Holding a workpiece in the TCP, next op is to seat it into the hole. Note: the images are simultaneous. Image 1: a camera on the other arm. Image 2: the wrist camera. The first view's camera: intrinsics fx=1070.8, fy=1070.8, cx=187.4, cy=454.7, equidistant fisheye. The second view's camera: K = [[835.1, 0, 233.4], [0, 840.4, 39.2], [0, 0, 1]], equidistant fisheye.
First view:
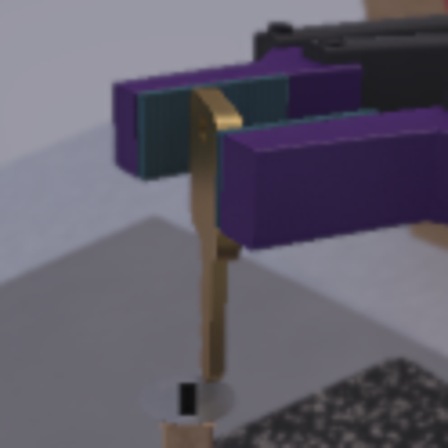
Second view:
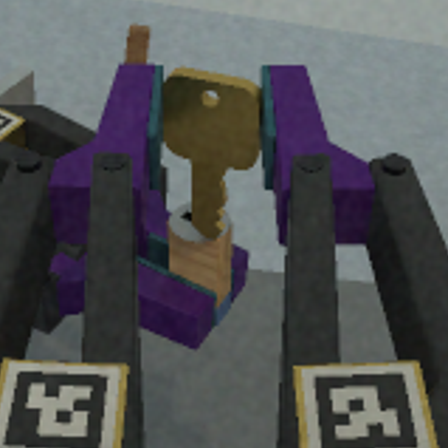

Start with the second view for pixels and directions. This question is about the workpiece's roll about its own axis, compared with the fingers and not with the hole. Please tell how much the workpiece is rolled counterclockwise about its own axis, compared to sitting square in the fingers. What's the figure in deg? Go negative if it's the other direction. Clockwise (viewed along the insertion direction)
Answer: -19

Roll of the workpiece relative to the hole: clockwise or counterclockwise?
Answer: counterclockwise

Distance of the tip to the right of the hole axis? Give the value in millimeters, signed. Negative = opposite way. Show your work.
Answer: Tip at [211, 235], hole at [199, 221]
Gap along the axis ≈ 0.6 mm
Pushed straight in, it lands at [211, 236]
Its miss has a component of 11.1 px right
Scale that way ≈ 4.17 px/mm
Offset = 11.1 / 4.17 = 2.7 mm
Answer: 2.7

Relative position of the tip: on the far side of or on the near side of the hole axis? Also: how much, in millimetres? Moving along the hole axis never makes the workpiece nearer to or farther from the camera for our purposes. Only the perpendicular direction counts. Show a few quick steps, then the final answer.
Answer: The second view: tip at [211, 235], hole at [199, 221]
The first view: tip at [211, 378], hole at [187, 398]
Let g be the gap along the axis, d the offset away from the second view's camera, and s the offset to the right in the second view
s ≈ 2.7 mm
In the second view it looks -3.3 mm out along the axis: 0.75 g + 0.67 d - 0.01 s = -3.3
In the first view it looks 3.2 mm out along the axis: 0.86 g - 0.25 d + 0.45 s = 3.2
Solving: g = 0.7 mm, d = -5.6 mm
Answer: near side, 5.6 mm
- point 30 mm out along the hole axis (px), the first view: [187, 212]
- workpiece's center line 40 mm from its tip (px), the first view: [215, 128]
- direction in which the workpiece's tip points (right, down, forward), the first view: [0.00, 0.83, 0.55]
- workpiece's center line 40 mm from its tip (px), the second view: [212, 93]
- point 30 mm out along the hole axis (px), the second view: [199, 119]
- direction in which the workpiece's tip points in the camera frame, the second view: [-0.02, 0.87, 0.50]
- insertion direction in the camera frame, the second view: [-0.02, 0.87, 0.49]
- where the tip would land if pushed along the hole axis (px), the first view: [211, 381]

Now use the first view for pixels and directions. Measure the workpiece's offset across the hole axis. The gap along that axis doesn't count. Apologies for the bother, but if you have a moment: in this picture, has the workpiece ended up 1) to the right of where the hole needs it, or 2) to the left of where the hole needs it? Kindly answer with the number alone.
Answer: 1

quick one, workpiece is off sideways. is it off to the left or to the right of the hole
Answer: to the right
